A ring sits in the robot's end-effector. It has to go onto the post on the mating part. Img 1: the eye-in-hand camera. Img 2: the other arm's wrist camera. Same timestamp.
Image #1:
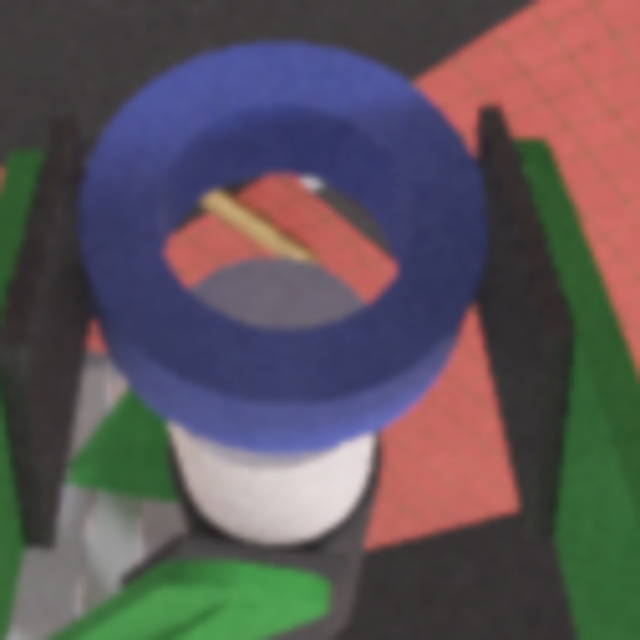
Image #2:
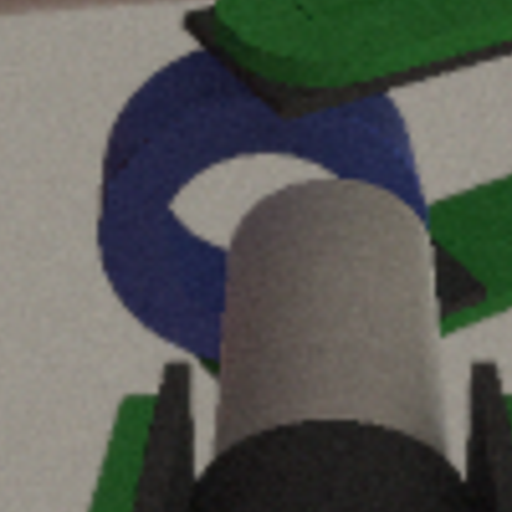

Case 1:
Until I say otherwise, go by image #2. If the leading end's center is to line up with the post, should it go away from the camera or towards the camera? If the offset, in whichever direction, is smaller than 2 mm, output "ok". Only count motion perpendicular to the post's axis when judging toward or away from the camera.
ok

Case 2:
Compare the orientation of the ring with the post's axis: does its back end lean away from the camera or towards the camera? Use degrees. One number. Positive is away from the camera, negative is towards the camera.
2

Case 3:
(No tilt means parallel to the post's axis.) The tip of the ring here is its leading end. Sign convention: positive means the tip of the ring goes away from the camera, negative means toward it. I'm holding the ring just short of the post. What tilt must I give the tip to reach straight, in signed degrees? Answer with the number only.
2

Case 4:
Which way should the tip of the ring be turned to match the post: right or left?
Left

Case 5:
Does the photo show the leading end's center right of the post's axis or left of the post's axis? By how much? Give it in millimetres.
6.7 mm left

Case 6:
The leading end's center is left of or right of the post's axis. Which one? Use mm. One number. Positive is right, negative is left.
-6.7
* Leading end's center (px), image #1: (279, 276)
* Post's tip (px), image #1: (270, 360)
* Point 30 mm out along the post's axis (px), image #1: (263, 226)
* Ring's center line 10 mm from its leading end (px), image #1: (283, 223)
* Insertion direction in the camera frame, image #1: [0.02, 0.55, 0.83]
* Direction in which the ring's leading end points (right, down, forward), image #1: [-0.03, 0.62, 0.79]
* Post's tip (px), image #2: (330, 260)
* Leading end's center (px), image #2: (263, 240)
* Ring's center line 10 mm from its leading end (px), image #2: (259, 184)
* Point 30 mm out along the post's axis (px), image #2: (330, 94)
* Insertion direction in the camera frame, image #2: [0.00, 0.61, -0.80]
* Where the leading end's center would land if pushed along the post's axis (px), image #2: (262, 261)
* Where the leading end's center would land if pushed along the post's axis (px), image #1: (279, 290)

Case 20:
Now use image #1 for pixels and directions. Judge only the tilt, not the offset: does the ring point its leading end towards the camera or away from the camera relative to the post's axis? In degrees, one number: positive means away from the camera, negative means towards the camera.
-4

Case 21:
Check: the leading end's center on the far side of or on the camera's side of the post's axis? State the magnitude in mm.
6.6 mm to the far side

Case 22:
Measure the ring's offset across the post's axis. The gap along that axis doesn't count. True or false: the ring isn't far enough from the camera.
False
